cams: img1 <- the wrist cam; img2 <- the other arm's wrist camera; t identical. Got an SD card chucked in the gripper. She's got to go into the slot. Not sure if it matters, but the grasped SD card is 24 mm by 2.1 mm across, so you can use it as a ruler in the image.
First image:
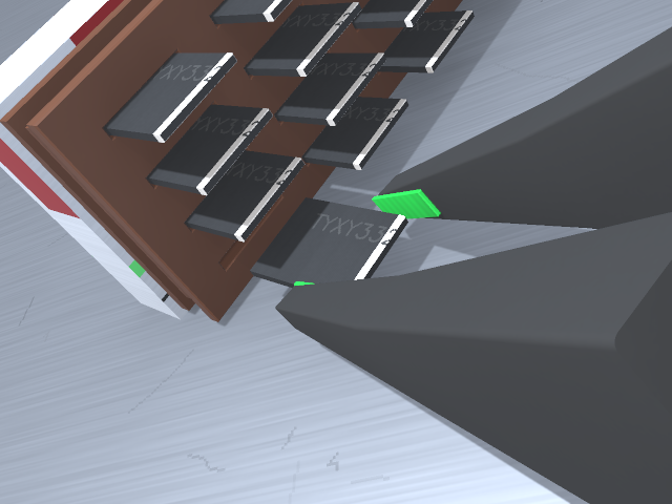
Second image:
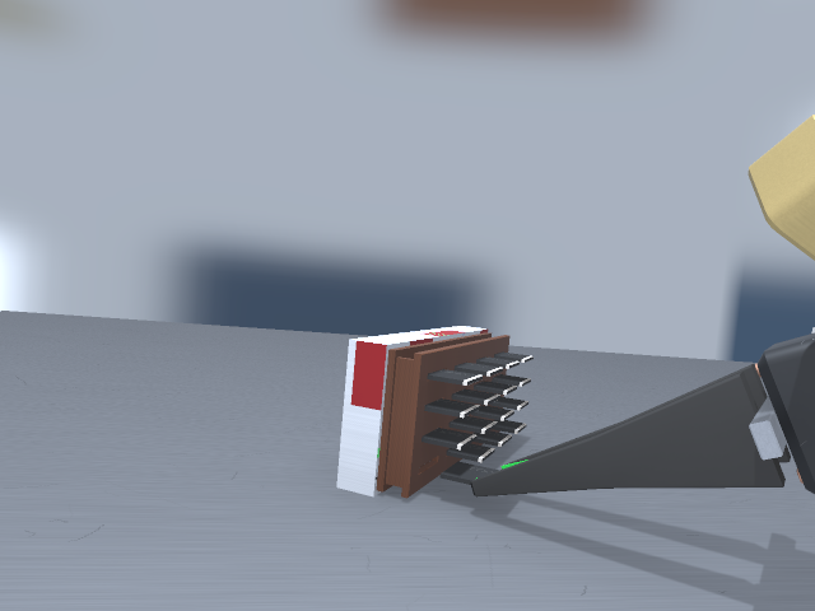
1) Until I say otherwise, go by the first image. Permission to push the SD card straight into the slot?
Yes. It's lined up and straight, so slide it straight in.
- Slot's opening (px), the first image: (252, 229)
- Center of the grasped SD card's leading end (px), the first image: (279, 235)
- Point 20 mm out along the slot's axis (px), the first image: (306, 242)
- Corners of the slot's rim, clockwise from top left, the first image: (277, 189), (282, 197), (226, 270), (219, 262)
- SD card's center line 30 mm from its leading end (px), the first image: (372, 258)
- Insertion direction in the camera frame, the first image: [-0.72, -0.18, 0.67]
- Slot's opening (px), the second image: (428, 464)
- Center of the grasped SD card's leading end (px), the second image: (449, 469)
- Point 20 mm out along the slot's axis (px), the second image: (467, 473)
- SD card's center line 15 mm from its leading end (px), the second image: (478, 475)
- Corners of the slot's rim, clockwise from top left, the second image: (419, 468), (438, 455), (437, 461), (418, 474)
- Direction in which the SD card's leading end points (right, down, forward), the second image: [-0.91, -0.10, 0.40]
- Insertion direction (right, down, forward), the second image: [-0.91, -0.10, 0.41]
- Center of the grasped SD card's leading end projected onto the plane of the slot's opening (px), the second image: (429, 464)
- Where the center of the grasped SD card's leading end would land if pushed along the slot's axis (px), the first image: (252, 229)
